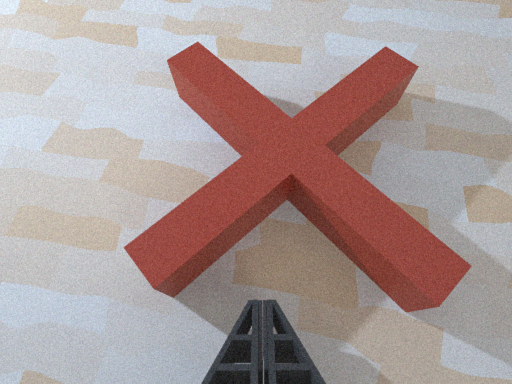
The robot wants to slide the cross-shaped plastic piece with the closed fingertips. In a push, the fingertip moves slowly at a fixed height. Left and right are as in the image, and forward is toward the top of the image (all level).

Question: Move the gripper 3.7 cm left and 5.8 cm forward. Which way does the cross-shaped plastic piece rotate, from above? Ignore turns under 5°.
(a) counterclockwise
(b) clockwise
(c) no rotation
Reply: b

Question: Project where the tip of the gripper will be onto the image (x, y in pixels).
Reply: [185, 184]

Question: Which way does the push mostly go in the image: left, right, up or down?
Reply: up

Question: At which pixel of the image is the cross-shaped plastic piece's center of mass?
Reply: [289, 160]

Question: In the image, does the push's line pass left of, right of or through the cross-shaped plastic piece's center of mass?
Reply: Left of it

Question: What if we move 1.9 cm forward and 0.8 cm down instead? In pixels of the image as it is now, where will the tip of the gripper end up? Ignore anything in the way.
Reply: [262, 267]

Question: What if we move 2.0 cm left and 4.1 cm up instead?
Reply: [192, 298]
